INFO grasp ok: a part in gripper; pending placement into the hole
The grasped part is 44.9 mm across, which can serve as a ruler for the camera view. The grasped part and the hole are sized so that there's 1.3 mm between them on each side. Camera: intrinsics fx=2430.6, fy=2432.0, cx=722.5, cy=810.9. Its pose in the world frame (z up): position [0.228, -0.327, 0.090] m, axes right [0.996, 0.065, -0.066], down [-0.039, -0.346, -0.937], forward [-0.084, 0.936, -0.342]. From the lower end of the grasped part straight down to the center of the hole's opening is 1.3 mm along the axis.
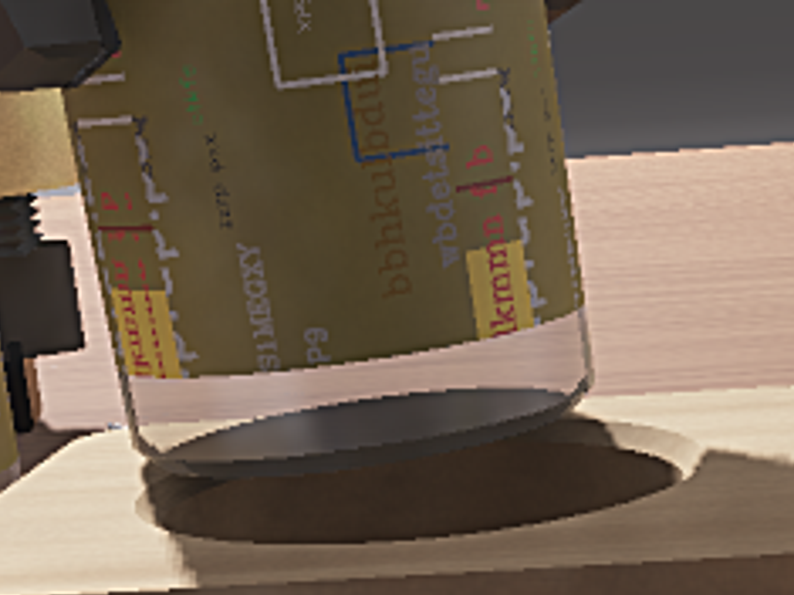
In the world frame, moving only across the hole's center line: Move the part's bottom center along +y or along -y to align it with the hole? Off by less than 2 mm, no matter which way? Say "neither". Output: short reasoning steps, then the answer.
Move right ≈ 4.5 mm, along [0.98, 0.21, 0.00]
Move to the far side ≈ -17.6 mm, along [-0.21, 0.98, 0.00]
y: 4.5 × 0.21 + -17.6 × 0.98 = -16.3 mm
Final answer: -y
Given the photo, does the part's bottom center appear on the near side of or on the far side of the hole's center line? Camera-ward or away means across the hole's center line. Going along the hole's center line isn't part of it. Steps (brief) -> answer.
Bottom at (369, 429), hole at (422, 474)
Gap along the axis ≈ 1.3 mm
Pushed straight in, it lands at (370, 442)
Its miss has a component of 36.7 px to the far side
Scale that way ≈ 2.08 px/mm
Offset = 36.7 / 2.08 = 17.6 mm
Final answer: Far side
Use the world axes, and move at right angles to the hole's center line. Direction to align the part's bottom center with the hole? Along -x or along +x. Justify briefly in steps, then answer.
Move right ≈ 4.5 mm, along [0.98, 0.21, 0.00]
Move to the far side ≈ -17.6 mm, along [-0.21, 0.98, 0.00]
x: 4.5 × 0.98 + -17.6 × -0.21 = 8.1 mm
Final answer: +x
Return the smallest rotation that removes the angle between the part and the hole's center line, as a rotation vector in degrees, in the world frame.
[1, 3, 0]
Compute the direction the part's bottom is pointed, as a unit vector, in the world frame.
[0.05, -0.01, -1.00]
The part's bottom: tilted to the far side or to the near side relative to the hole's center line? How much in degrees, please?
1° to the near side
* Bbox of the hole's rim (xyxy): [159, 421, 681, 538]
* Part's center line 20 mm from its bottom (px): (334, 219)
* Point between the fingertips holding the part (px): (313, 47)
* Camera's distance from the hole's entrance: 22.4 cm
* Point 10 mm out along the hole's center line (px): (410, 364)
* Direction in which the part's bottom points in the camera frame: [0.12, 0.94, 0.33]
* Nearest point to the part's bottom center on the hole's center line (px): (421, 460)
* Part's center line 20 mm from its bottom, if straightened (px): (344, 219)
